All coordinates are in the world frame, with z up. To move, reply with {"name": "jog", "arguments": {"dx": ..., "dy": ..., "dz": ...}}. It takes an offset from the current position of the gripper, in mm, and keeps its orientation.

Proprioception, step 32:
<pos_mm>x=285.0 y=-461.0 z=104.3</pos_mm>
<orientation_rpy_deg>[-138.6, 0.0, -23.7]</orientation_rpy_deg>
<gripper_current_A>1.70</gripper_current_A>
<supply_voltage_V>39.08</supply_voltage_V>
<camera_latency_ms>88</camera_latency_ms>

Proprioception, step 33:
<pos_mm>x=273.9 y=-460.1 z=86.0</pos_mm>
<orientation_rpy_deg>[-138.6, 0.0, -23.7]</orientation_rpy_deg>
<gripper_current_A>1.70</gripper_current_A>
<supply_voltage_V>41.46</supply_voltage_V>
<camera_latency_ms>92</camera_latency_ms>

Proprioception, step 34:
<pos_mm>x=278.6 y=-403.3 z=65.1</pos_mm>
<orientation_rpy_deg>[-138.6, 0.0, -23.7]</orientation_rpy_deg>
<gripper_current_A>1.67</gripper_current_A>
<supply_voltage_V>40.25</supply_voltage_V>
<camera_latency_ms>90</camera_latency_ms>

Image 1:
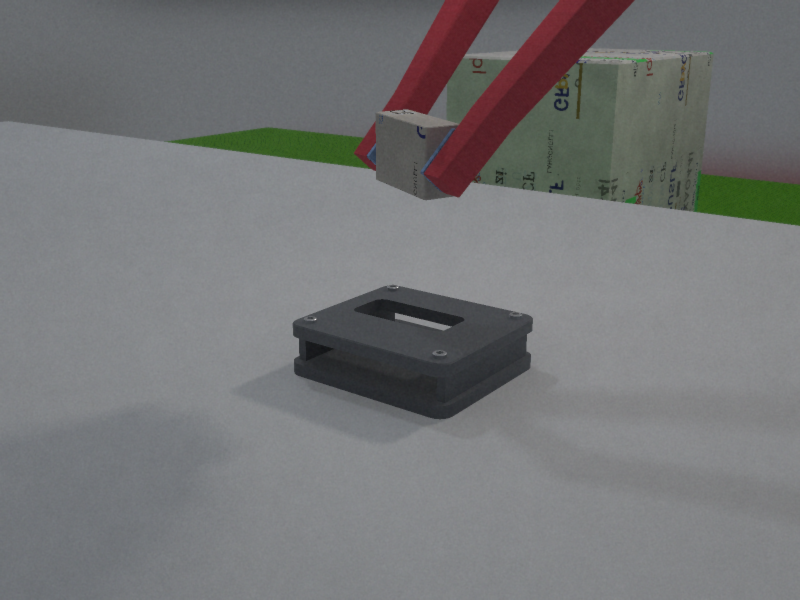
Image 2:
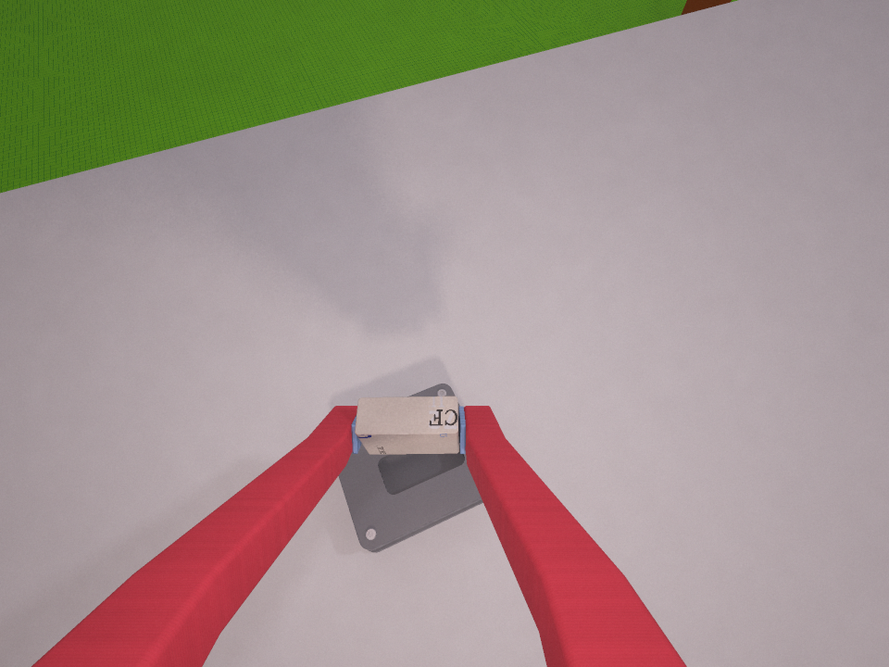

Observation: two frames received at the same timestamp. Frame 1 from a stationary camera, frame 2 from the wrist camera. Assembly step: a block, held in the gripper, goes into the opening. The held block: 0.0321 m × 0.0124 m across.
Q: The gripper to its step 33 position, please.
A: {"name": "jog", "arguments": {"dx": -4.7, "dy": -56.8, "dz": 20.9}}

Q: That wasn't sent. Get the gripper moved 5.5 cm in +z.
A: {"name": "jog", "arguments": {"dx": 0.0, "dy": 0.0, "dz": 55.0}}
